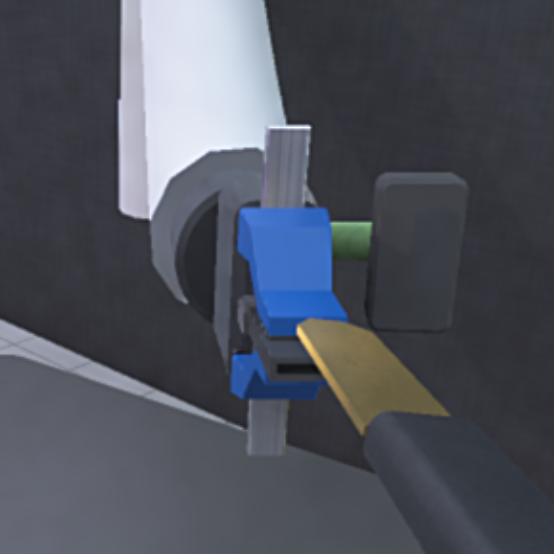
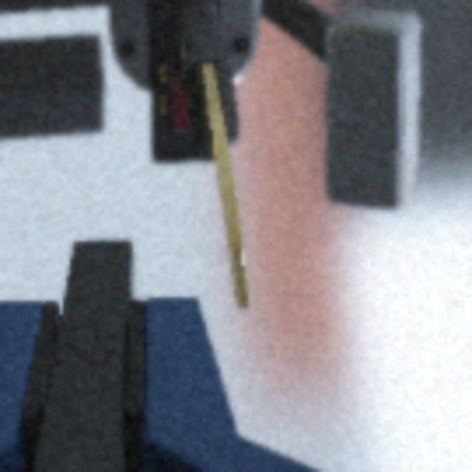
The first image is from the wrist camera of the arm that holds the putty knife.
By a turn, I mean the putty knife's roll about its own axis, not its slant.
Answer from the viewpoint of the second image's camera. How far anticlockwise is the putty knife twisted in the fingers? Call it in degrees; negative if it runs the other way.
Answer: 6
